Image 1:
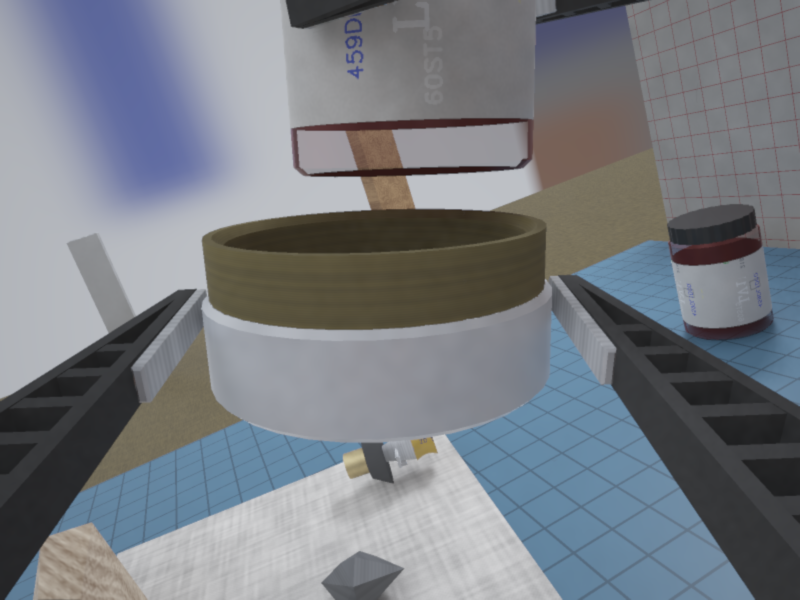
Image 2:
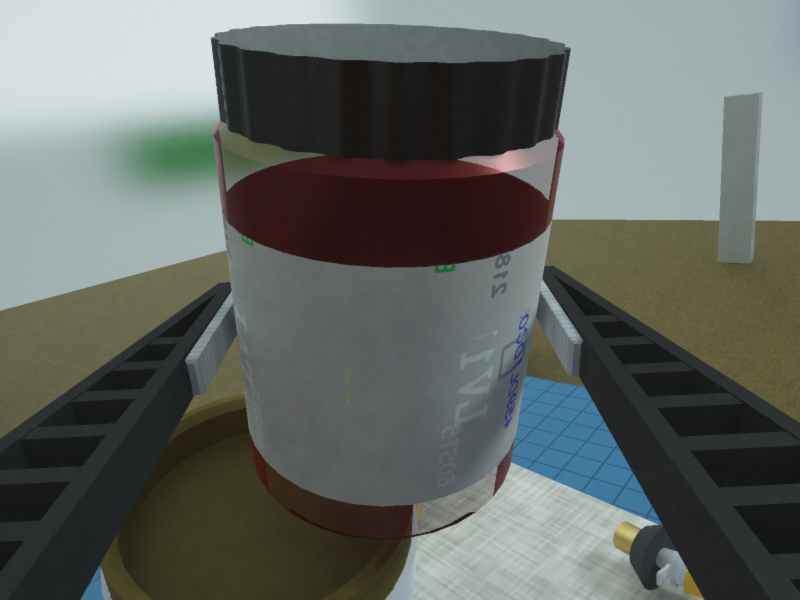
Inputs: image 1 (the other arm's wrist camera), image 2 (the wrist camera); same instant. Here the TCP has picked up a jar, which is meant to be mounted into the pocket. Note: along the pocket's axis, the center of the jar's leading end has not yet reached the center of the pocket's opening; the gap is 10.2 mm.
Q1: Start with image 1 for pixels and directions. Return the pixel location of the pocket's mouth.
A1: [375, 225]

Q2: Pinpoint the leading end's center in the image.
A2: [412, 170]

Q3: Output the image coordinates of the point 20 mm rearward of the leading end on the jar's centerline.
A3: [410, 87]

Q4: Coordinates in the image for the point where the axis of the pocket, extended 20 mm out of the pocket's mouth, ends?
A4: [371, 128]

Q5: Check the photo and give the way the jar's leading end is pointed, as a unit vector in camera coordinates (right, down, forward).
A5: [0.03, 0.97, 0.25]

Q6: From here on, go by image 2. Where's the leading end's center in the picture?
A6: [383, 437]

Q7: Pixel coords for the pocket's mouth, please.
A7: [262, 485]

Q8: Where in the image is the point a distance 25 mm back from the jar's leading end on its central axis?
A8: [385, 349]

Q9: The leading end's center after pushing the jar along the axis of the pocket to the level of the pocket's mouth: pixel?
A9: [382, 469]

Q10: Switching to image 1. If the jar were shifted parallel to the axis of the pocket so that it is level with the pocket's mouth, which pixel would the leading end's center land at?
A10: [413, 211]

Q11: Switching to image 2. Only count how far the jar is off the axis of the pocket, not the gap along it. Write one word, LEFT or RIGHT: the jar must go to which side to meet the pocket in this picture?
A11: LEFT

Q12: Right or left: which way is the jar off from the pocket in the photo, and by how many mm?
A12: Right, 28 mm

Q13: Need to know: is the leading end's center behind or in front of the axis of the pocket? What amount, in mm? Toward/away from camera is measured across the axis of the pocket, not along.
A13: 2 mm behind

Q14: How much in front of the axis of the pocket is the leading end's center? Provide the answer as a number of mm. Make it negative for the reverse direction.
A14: -2

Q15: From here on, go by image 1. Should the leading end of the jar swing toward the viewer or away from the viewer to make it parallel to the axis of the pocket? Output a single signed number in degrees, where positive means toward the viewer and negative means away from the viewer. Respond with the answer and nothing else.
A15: 0
